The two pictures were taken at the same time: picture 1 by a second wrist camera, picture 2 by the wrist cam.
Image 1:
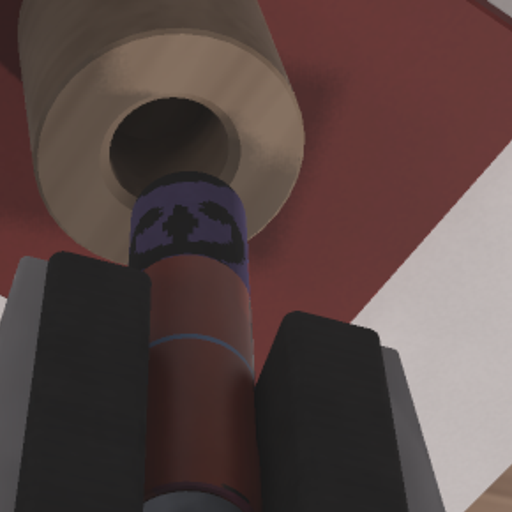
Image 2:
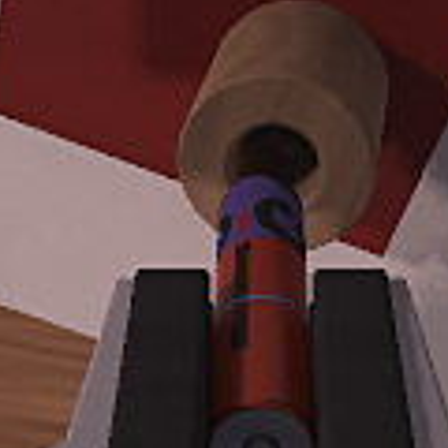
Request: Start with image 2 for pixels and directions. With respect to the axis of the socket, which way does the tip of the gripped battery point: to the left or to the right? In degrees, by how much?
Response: left, 8°
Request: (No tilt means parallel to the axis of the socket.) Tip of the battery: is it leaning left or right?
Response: Left.
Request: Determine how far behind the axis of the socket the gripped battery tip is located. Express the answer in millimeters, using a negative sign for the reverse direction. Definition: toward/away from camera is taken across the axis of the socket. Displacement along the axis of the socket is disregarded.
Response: 0
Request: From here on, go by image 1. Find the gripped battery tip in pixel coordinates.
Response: [188, 220]
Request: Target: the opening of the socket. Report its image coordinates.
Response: [170, 157]
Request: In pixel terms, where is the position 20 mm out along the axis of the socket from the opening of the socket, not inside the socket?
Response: [200, 274]
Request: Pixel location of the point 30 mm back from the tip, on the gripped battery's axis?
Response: [188, 420]
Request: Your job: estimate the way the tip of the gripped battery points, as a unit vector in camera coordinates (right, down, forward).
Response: [0.00, -0.61, 0.79]
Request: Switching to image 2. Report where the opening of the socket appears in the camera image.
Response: [275, 169]
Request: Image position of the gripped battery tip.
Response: [261, 212]
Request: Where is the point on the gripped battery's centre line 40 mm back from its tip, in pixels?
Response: [261, 420]
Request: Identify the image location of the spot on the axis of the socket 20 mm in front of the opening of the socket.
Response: [251, 248]
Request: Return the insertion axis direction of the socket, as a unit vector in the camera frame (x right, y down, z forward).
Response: [0.15, -0.61, 0.78]
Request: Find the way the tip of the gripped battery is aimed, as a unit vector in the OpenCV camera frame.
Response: [0.00, -0.61, 0.79]
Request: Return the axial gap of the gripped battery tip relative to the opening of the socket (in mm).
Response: 11 mm
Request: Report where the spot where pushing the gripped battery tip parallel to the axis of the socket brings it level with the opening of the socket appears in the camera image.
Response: [273, 169]
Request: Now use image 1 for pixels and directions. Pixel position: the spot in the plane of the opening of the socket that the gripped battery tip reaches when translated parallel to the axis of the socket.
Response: [172, 157]
